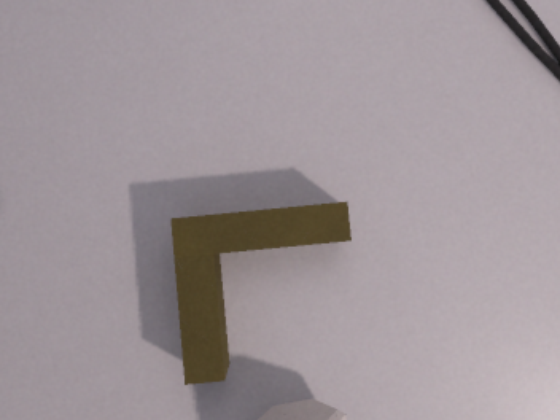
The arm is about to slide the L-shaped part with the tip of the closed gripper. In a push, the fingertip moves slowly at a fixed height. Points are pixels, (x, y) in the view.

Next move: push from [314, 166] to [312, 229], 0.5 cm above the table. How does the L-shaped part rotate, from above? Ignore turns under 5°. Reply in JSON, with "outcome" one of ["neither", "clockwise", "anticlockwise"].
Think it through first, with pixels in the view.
In the view, it goes mostly down.
The center of mass is at [237, 263].
The push's line passes right of the center of mass.
Pushing down, right of the center of mass, turns it clockwise.
Answer: {"outcome": "clockwise"}
